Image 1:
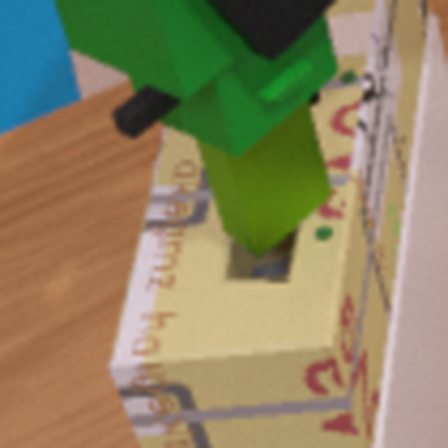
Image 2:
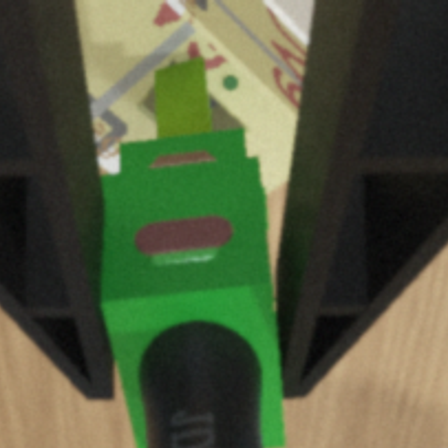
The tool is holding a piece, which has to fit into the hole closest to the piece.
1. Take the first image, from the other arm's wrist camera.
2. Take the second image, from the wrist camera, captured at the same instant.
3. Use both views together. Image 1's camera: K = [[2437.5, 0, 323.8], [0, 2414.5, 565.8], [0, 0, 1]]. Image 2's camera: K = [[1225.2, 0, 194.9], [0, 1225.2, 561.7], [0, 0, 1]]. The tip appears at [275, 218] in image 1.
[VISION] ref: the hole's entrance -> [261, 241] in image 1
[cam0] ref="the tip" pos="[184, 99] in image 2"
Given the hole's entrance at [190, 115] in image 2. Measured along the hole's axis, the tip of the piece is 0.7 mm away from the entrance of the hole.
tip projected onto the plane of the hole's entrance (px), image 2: [184, 95]

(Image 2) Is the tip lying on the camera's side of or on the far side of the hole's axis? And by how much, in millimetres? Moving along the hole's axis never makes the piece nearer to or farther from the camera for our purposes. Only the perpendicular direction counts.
camera's side, 3 mm

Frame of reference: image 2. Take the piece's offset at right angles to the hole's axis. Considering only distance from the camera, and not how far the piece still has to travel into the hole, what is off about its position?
It is too close to the camera
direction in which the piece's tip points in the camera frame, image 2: [-0.04, -0.83, 0.55]
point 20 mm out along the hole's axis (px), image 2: [192, 223]
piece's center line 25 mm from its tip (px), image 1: [222, 30]
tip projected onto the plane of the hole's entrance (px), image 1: [277, 223]

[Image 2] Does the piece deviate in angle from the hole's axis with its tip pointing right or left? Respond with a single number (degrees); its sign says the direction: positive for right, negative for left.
-1
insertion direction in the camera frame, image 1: [0.22, 0.66, 0.72]
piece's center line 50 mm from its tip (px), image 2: [202, 403]

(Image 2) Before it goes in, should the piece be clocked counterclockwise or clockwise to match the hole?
counterclockwise

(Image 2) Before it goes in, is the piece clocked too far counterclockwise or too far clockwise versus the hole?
clockwise
